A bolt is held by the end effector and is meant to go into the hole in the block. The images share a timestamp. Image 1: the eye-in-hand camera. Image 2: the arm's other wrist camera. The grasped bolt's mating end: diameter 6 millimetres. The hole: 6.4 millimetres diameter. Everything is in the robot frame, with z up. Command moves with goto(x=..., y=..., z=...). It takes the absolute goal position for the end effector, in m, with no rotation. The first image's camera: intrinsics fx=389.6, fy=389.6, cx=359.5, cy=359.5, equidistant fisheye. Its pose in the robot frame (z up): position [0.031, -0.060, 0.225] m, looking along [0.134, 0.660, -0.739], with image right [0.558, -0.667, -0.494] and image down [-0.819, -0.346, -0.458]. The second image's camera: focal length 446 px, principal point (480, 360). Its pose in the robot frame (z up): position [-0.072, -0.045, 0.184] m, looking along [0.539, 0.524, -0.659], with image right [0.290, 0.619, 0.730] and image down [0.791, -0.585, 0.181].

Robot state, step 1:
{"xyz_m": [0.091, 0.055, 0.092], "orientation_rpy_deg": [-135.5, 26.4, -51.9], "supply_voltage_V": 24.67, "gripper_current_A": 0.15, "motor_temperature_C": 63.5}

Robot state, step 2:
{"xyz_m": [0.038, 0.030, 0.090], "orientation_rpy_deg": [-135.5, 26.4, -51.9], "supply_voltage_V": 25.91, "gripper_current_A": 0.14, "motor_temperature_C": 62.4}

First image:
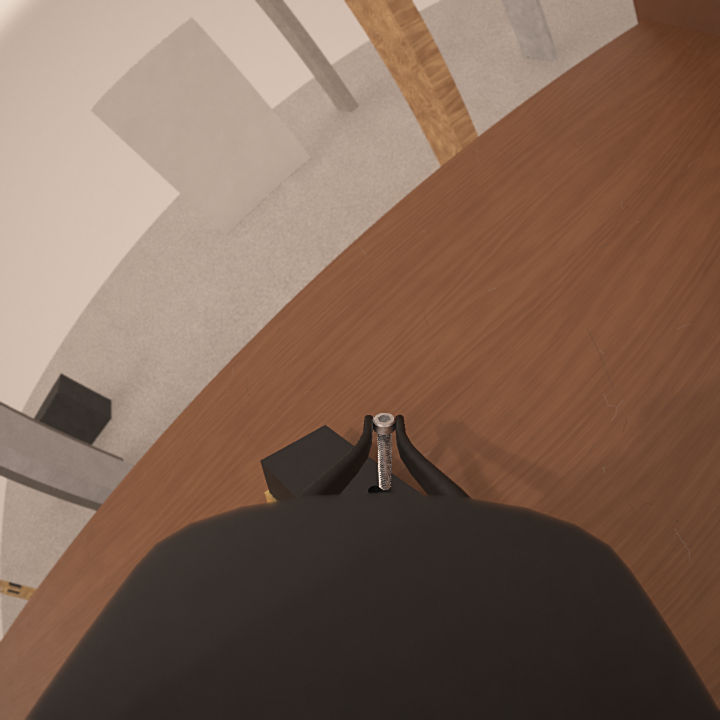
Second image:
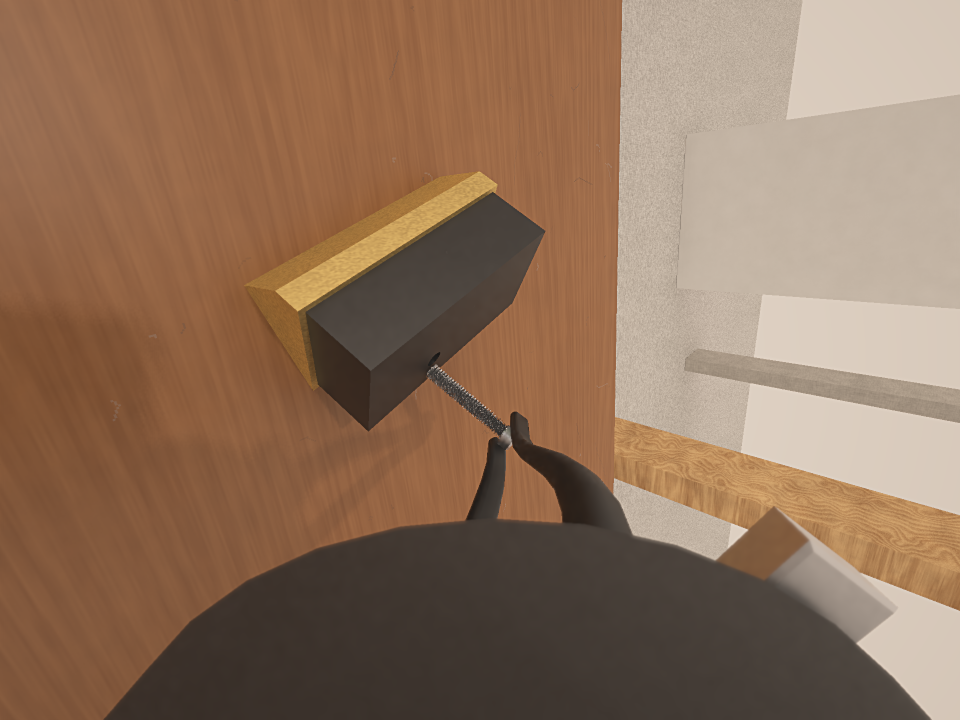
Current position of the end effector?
[0.038, 0.030, 0.090]

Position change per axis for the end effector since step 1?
[-0.053, -0.025, -0.002]

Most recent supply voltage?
25.91 V

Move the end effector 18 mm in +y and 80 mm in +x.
goto(x=0.118, y=0.048, z=0.090)
